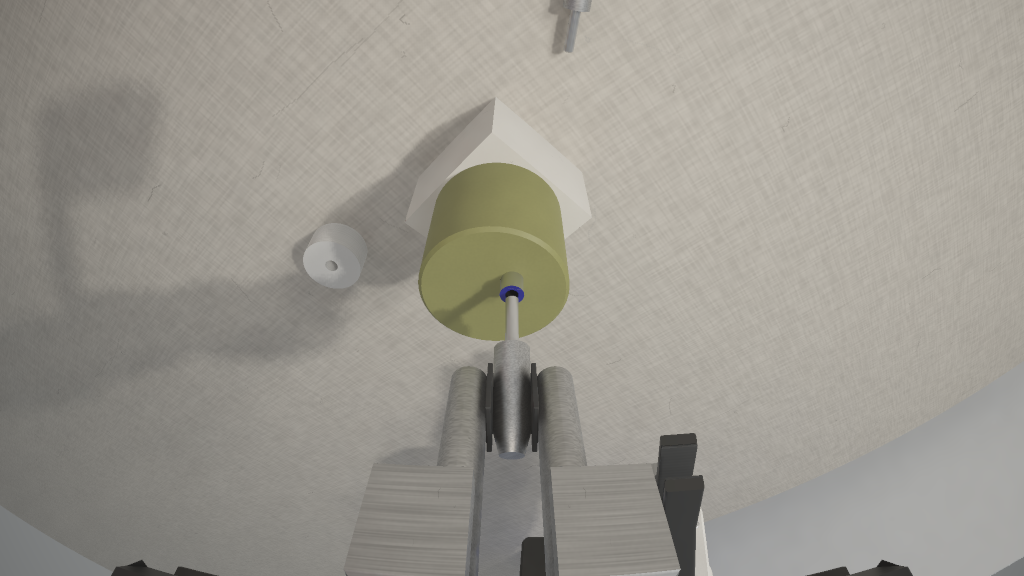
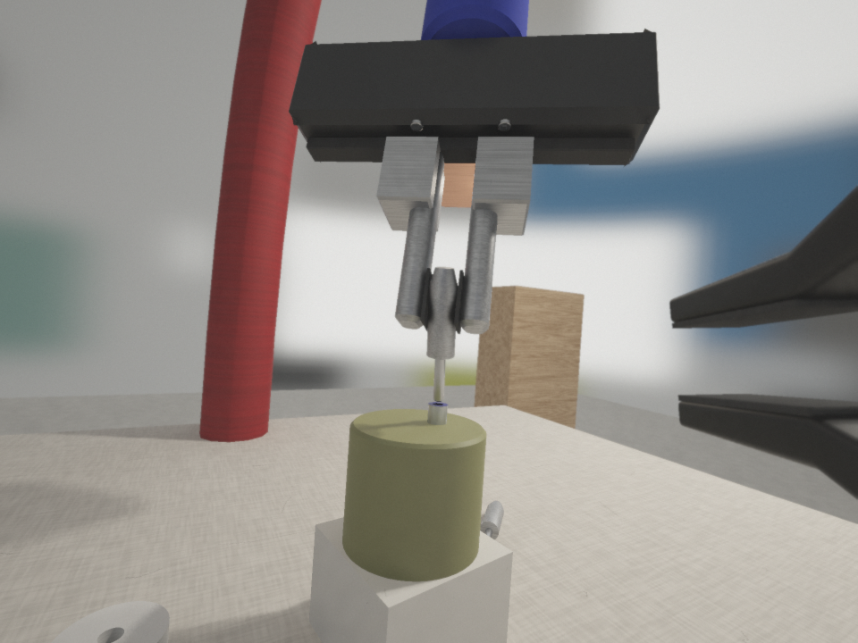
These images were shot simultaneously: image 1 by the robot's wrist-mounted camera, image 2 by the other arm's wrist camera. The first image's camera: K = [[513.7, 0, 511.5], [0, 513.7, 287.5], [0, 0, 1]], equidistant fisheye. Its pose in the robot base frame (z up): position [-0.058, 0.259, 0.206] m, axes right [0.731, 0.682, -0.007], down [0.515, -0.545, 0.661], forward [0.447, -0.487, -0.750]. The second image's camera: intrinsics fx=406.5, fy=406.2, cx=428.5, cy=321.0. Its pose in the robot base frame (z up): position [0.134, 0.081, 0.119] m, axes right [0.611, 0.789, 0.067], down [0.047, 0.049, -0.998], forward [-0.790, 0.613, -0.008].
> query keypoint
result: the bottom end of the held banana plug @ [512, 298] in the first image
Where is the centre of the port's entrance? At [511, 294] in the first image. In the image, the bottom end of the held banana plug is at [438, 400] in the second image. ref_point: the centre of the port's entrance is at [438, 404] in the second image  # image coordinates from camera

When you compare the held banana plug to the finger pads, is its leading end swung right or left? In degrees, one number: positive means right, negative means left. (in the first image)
0
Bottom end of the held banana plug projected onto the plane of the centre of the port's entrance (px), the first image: [512, 294]
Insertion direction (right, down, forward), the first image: [0.01, -0.66, 0.75]
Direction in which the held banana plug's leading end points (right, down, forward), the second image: [-0.04, 0.97, 0.22]
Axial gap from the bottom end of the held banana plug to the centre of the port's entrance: 1.5 mm
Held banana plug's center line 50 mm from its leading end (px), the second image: [444, 268]
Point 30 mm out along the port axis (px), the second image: [443, 325]
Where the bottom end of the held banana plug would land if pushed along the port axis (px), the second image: [438, 404]
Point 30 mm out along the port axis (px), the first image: [511, 369]
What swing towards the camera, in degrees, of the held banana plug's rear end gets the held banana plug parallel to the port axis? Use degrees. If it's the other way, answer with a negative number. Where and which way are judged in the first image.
13
